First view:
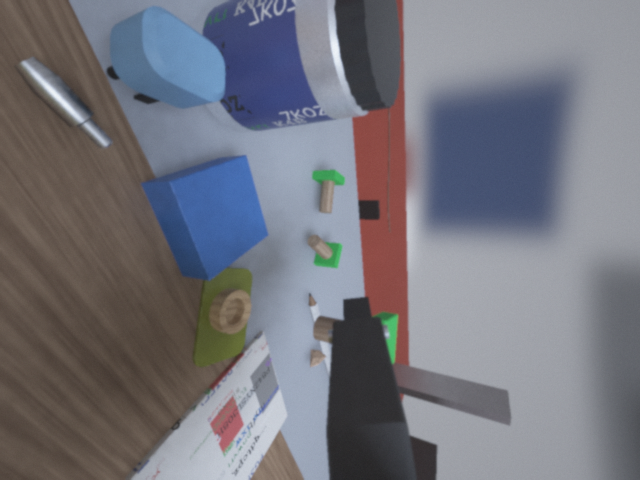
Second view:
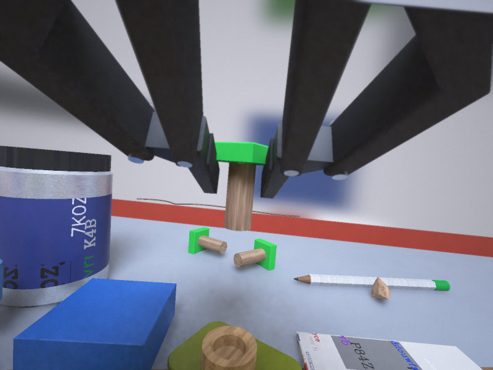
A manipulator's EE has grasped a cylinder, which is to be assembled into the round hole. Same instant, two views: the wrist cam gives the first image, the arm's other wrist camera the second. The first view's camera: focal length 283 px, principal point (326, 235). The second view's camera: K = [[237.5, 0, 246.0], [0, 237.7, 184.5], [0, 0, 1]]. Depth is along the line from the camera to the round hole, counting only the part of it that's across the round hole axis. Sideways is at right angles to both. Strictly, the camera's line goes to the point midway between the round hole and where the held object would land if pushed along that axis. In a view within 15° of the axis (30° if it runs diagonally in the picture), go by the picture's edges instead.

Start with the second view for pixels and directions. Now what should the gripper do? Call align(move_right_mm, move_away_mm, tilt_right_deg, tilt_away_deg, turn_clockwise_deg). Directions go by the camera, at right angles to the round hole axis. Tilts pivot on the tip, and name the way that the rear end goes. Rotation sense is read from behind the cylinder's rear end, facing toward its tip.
align(1.0, -0.8, 0, 0, 0)
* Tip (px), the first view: (318, 327)
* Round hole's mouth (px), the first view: (236, 311)
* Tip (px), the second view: (237, 227)
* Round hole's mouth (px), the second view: (229, 344)
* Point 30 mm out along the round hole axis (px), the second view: (234, 282)
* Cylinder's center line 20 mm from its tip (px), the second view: (241, 183)
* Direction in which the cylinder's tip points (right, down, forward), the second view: [-0.08, 0.99, 0.07]
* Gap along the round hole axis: 55.8 mm
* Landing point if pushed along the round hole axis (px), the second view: (227, 342)
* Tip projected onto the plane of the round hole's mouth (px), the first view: (237, 309)
